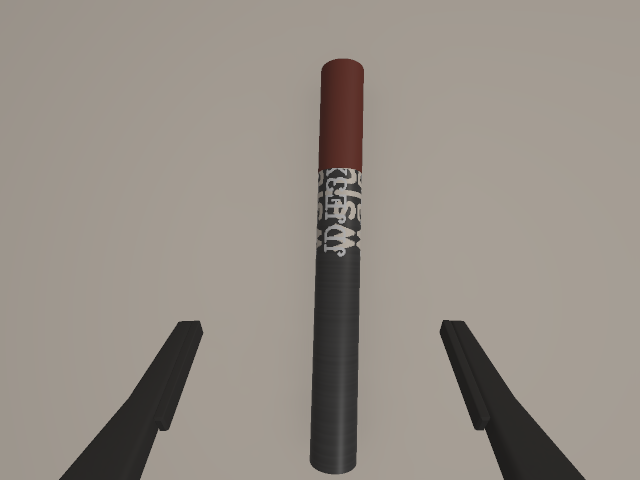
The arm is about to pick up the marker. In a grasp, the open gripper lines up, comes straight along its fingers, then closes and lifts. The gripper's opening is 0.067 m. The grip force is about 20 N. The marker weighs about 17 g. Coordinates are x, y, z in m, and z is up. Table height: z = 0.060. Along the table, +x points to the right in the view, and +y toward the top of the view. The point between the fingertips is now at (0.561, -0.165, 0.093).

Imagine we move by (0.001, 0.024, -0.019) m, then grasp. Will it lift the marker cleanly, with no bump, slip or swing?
No

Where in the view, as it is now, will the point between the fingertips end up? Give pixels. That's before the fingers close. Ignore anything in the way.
(323, 244)
